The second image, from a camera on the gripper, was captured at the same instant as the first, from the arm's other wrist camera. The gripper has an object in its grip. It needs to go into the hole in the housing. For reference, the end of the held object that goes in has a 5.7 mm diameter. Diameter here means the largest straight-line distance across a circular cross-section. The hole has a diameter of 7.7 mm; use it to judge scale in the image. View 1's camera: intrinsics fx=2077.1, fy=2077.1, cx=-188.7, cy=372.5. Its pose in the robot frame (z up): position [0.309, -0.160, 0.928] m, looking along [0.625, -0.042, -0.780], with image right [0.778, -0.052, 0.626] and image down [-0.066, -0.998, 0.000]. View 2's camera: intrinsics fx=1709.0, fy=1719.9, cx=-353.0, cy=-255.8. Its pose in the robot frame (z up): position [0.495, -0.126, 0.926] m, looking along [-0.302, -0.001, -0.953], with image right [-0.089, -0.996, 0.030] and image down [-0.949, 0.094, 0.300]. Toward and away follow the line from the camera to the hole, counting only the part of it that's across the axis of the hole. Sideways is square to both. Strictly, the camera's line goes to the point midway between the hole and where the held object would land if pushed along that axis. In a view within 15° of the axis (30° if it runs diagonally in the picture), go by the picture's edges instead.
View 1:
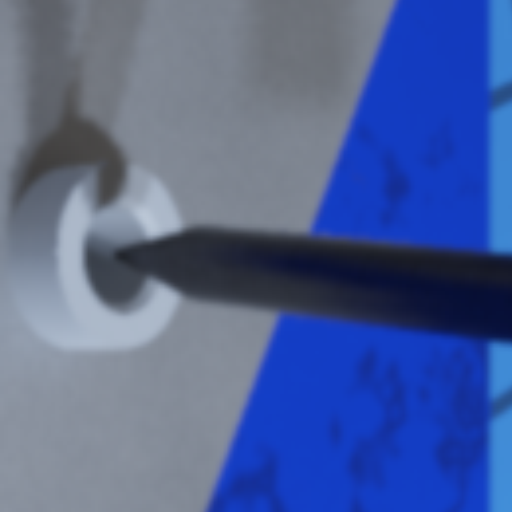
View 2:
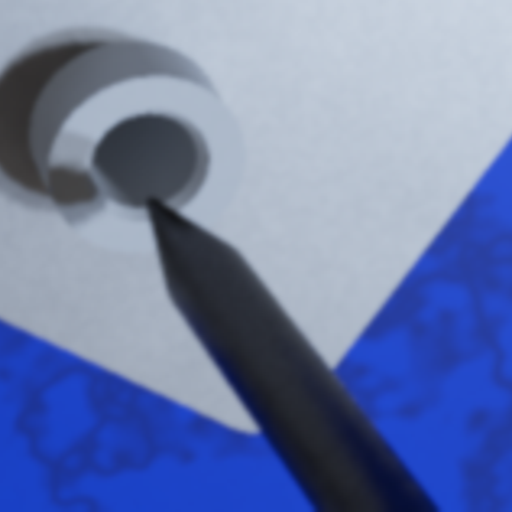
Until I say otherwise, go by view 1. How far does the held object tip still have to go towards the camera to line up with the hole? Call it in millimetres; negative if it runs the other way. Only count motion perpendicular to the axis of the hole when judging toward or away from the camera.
-2
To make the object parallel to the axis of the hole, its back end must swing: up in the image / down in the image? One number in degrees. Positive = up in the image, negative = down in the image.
7
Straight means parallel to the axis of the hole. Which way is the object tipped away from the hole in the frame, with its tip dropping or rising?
rising
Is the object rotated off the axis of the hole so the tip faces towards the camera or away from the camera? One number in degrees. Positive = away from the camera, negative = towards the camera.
3
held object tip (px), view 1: (118, 253)
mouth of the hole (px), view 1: (123, 255)
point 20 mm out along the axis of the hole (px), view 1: (339, 242)
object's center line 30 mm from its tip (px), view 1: (449, 291)
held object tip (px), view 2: (150, 201)
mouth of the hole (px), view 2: (146, 166)
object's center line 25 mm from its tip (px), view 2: (338, 458)
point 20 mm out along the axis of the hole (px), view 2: (249, 344)
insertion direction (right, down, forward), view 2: [-0.03, -0.30, 0.95]
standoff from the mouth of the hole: 1 mm
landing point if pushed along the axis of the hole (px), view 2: (144, 191)
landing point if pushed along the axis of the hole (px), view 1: (105, 254)
